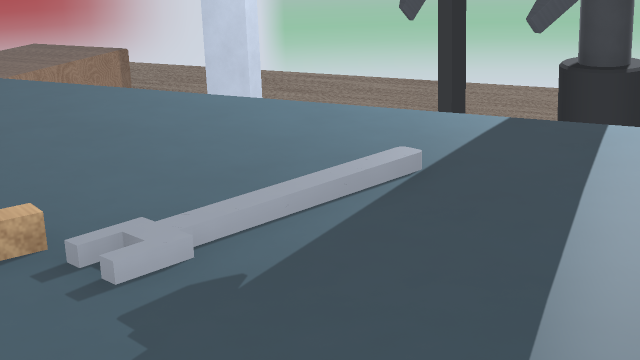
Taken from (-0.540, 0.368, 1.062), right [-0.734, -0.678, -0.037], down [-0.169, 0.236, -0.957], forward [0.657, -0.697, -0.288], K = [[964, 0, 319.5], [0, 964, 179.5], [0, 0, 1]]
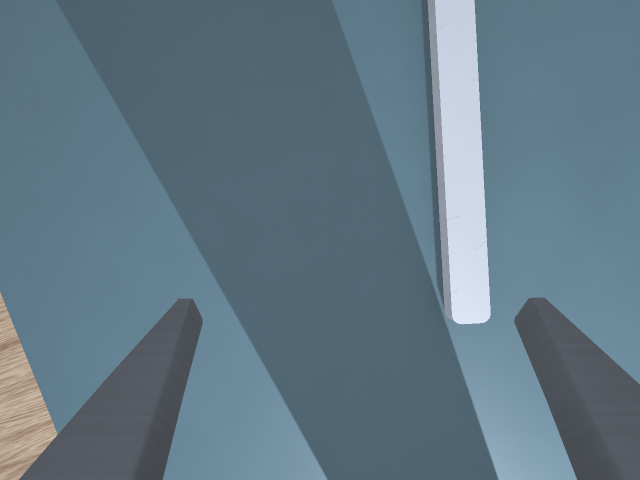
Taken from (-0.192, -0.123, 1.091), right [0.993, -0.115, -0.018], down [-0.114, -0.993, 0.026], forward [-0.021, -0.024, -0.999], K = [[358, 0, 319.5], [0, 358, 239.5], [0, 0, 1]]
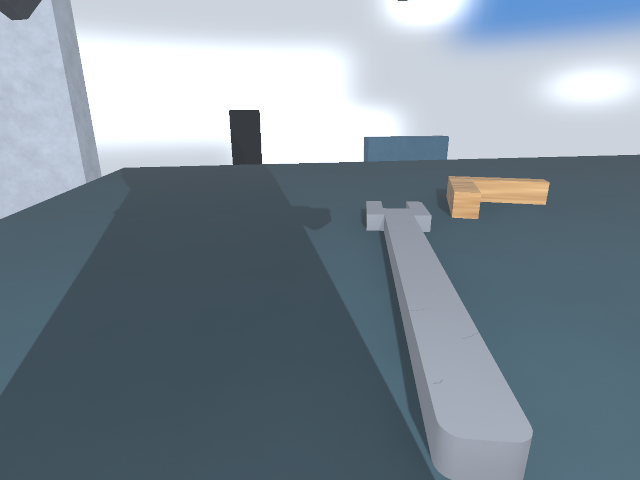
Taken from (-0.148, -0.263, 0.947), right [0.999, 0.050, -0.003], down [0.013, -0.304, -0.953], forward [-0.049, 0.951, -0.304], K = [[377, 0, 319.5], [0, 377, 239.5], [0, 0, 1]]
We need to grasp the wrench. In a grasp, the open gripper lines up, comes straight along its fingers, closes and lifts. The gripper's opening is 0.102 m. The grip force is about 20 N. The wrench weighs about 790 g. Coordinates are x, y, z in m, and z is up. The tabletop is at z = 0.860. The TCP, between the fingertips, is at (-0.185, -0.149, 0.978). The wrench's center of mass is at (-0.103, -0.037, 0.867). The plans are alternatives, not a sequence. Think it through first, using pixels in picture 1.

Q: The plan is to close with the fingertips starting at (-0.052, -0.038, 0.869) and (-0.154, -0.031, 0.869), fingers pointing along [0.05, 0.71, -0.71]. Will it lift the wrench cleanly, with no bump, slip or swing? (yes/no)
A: Open fingertips: (209, 188) and (311, 220)
Their height above the table: 0.009 m
Way in: clear.
The fingers overlap it by 0.013 m from their tips.
Width at the pads: 0.022 m
Once gripped, the pads press on it head-on.
Weight: about 790 g
Center of mass: (259, 206)
The pads can hold that.
Answer: yes

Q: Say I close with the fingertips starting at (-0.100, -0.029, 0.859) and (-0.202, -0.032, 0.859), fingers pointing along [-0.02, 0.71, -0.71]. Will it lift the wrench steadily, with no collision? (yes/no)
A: Open fingertips: (248, 220) and (372, 253)
Their height above the table: -0.001 m
Way in: a finger hits the wrench at (269, 188).
Answer: no

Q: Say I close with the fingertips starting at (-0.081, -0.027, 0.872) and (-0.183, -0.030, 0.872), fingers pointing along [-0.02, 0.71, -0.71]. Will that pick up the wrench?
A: Open fingertips: (225, 196) and (345, 227)
Their height above the table: 0.012 m
Way in: clear.
The fingers overlap it by 0.010 m from their tips.
Width at the pads: 0.023 m
Once gripped, the pads press on it head-on.
Weight: about 790 g
Center of mass: (259, 206)
The pads can hold that.
Answer: Yes.

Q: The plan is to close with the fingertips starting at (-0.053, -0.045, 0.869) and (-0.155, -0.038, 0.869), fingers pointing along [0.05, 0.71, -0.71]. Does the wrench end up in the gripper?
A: Open fingertips: (217, 186) and (319, 217)
Their height above the table: 0.009 m
Way in: clear.
The fingers overlap it by 0.013 m from their tips.
Width at the pads: 0.023 m
Once gripped, the pads press on it head-on.
Weight: about 790 g
Center of mass: (259, 206)
The pads can hold that.
Answer: Yes

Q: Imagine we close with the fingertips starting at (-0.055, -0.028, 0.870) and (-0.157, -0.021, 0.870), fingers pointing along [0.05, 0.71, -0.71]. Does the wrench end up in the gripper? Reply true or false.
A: Open fingertips: (200, 192) and (303, 224)
Their height above the table: 0.010 m
Way in: clear.
The fingers overlap it by 0.012 m from their tips.
Width at the pads: 0.023 m
Once gripped, the pads press on it head-on.
Weight: about 790 g
Center of mass: (259, 206)
The pads can hold that.
Answer: true
